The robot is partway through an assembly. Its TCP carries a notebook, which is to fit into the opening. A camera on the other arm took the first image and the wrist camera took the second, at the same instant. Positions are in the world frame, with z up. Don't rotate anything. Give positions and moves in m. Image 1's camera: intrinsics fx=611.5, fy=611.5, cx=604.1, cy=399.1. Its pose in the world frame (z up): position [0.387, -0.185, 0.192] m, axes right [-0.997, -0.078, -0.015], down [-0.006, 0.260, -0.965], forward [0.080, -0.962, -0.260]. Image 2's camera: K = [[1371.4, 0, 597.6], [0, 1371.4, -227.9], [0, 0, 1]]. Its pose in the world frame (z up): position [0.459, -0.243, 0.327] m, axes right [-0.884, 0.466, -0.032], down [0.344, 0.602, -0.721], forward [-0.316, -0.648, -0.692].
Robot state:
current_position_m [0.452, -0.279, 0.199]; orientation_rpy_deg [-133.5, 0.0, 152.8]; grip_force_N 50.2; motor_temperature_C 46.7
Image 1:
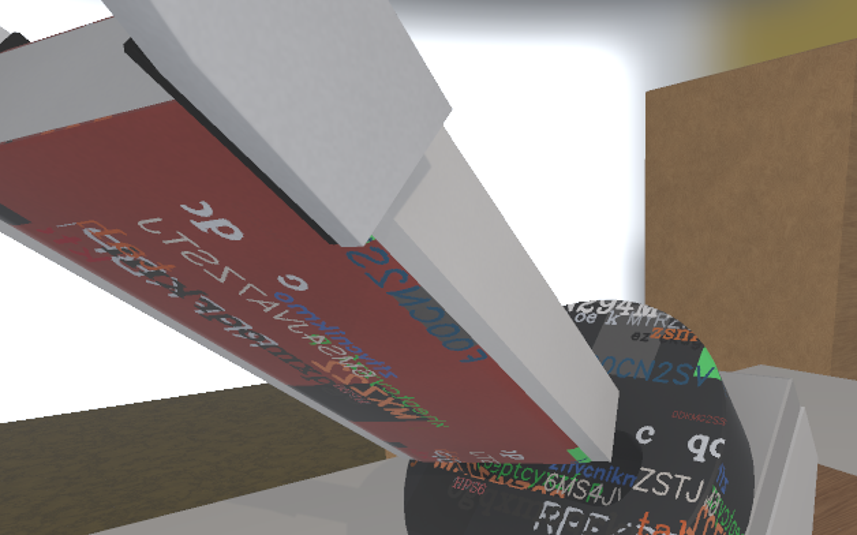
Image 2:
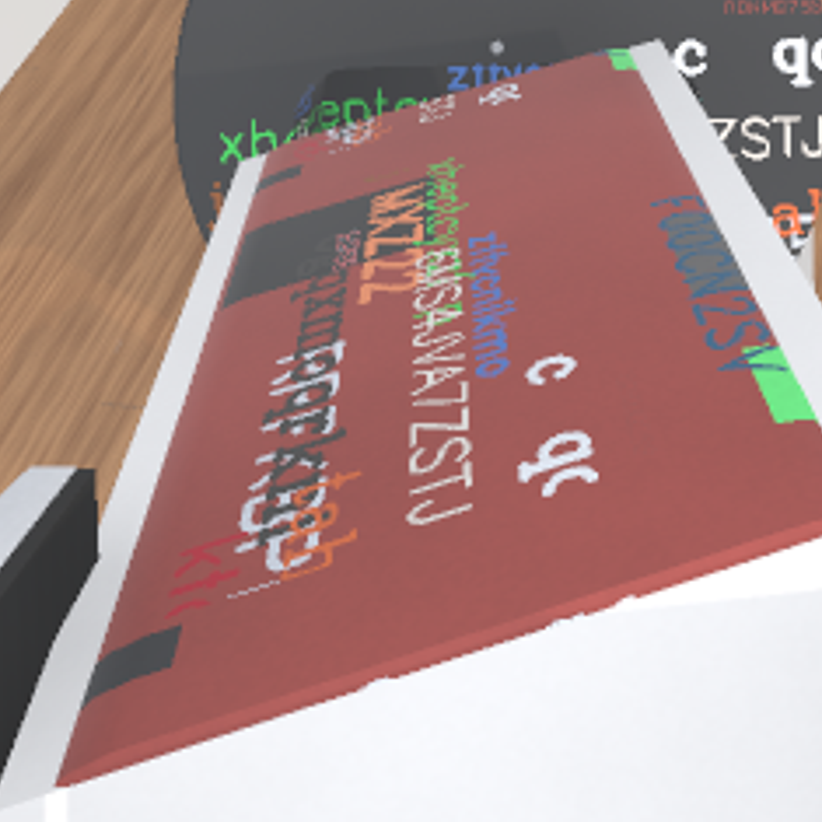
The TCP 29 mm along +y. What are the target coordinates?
[0.452, -0.250, 0.199]

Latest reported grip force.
50.2 N

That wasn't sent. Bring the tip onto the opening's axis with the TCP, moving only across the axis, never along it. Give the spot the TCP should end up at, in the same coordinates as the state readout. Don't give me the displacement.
[0.449, -0.277, 0.199]
